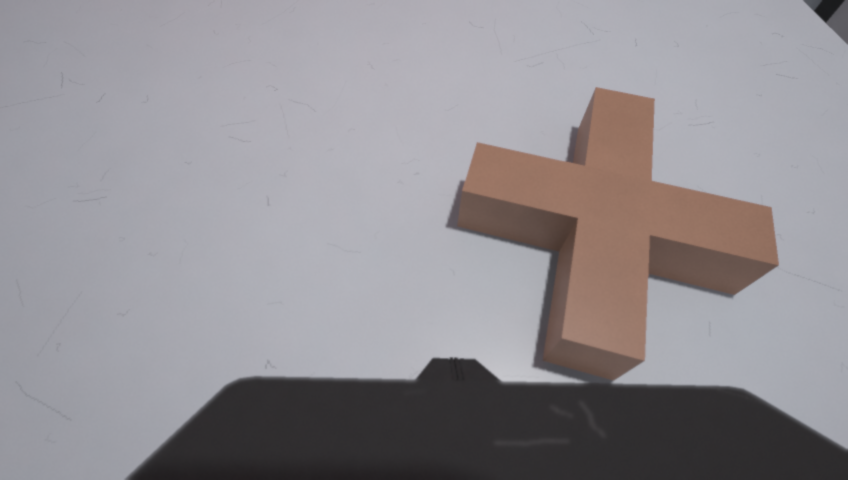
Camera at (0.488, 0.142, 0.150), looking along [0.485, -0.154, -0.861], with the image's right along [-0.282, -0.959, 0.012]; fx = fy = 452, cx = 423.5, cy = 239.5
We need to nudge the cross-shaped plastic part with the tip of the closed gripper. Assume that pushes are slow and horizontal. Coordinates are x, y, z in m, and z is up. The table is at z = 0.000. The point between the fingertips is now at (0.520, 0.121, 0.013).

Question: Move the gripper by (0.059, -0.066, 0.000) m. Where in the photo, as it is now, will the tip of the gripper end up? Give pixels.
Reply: (566, 172)

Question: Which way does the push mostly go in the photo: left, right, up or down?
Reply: up

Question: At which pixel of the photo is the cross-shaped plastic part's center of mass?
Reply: (603, 217)

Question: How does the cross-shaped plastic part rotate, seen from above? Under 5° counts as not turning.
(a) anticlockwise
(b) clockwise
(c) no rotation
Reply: b
